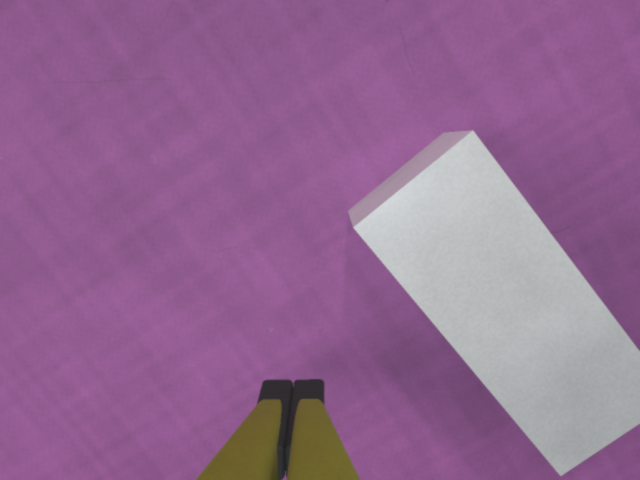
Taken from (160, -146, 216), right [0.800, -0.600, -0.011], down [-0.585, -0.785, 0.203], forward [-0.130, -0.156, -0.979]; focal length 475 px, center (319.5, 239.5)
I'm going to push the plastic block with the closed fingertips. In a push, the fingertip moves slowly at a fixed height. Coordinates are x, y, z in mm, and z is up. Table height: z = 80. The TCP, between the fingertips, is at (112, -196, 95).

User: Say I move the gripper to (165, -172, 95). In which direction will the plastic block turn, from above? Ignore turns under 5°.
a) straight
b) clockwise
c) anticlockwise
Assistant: b

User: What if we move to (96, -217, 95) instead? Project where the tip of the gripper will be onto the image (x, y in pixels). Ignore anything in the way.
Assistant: (292, 474)

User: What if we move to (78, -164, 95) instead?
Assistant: (125, 372)

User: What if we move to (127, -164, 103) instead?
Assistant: (259, 283)
